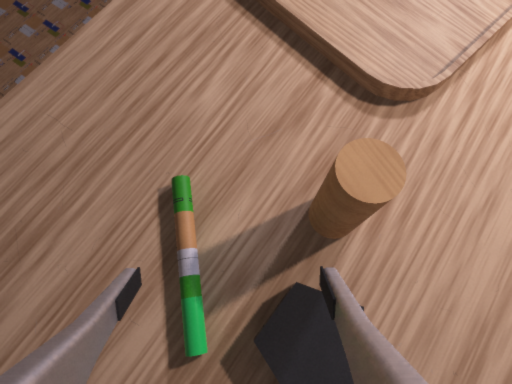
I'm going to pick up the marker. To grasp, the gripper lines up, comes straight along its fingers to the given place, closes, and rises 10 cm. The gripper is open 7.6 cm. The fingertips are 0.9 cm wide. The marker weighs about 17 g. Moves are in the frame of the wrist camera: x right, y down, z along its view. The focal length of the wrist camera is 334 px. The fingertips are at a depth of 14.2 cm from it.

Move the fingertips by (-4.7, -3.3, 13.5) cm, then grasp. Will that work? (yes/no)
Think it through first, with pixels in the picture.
Open fingertips: (140, 195) and (232, 194)
Their height above the table: 1.7 cm
Way in: clear.
The fingers overlap it by 0.2 cm from their tips.
They meet a corner or a slope.
That's too steep for friction to hold.
Answer: no

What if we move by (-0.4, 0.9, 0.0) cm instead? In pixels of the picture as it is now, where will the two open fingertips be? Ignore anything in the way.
(132, 297) and (310, 296)

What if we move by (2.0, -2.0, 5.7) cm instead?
(206, 217) and (334, 217)

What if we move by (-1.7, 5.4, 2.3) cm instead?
(122, 373) and (276, 372)

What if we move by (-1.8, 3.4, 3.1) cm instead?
(126, 325) and (273, 325)

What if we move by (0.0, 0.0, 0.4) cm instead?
(144, 273) and (317, 273)

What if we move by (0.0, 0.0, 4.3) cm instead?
(167, 256) and (304, 256)

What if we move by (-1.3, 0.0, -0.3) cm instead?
(106, 277) and (289, 277)

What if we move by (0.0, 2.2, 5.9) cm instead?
(174, 287) and (301, 286)
